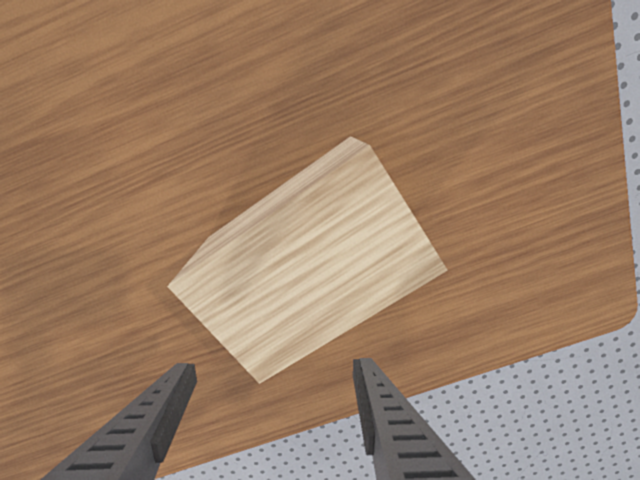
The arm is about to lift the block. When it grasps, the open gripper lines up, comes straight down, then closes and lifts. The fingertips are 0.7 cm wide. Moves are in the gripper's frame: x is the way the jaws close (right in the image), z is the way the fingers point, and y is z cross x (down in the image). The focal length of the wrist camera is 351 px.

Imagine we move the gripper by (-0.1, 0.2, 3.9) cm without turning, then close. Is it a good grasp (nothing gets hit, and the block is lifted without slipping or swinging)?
No

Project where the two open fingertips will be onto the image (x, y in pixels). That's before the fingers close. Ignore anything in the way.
(220, 314) and (338, 311)

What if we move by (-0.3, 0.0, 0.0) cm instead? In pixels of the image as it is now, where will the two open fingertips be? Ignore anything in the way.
(187, 372) and (344, 367)

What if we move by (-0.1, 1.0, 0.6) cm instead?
(201, 383) and (345, 378)
